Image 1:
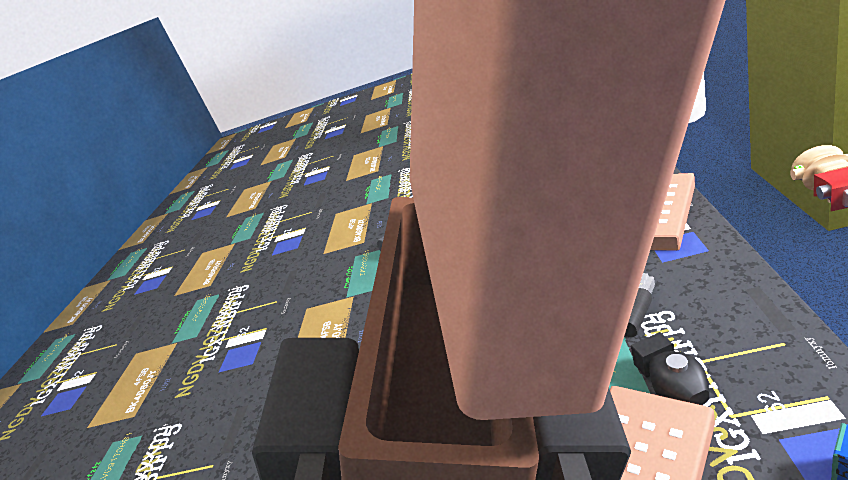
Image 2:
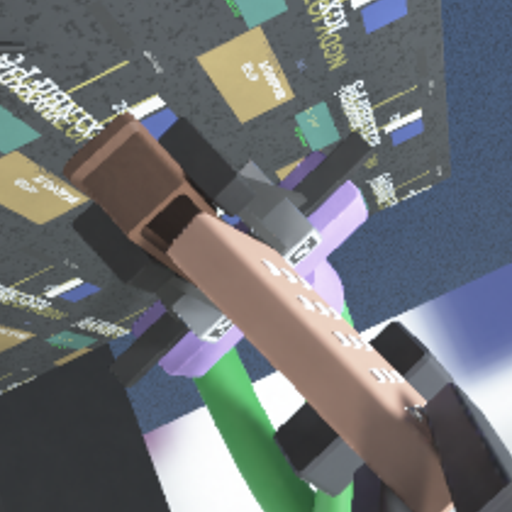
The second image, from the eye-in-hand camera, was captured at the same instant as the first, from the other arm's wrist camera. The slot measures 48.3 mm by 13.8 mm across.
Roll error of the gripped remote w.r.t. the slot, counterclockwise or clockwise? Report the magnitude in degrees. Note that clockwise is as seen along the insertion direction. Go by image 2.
Counterclockwise, 9°

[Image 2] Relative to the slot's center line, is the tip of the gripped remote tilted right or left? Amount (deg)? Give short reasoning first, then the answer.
Tip at [225, 250]
50 mm back along its center line: [359, 387]
If it were straight, that would be at [355, 390]
The difference has a component of 5.4 px right
At about 4.11 px/mm, that's 5.4 / 4.11 = 1.3 mm
Its tail end leans asin(1.3 / 50) = 1° that way, so its tip points left
Answer: Left, 1°

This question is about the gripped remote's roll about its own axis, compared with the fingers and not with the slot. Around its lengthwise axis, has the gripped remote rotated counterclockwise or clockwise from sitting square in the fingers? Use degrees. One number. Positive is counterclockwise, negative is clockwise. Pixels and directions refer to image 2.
1

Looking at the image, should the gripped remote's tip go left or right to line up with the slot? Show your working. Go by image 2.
Tip at [225, 250], slot at [200, 247]
Gap along the axis ≈ 4.6 mm
Pushed straight in, it lands at [214, 238]
Its miss has a component of 17.1 px right
Scale that way ≈ 3.88 px/mm
Offset = 17.1 / 3.88 = 4.4 mm
Answer: Left

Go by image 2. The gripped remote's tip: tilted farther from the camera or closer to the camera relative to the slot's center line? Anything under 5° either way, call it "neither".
neither

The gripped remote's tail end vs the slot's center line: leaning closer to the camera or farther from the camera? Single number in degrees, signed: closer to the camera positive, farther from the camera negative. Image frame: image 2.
-1

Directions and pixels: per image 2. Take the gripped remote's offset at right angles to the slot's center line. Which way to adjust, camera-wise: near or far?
Near.

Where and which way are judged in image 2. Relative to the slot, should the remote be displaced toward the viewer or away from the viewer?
Toward the viewer
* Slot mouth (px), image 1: [442, 288]
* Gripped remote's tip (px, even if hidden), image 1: [479, 265]
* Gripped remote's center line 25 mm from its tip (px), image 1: [502, 53]
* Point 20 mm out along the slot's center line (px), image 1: [448, 139]
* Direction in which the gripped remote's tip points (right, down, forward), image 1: [-0.03, 0.85, 0.53]
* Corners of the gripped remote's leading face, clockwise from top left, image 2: [198, 212], [272, 251], [247, 279], [166, 249]
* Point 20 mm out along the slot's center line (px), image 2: [249, 301]
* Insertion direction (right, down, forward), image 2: [-0.67, -0.71, 0.21]
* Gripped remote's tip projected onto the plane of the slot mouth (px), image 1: [477, 296]

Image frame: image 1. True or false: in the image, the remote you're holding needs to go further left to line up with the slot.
True

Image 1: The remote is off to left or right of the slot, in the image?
Right
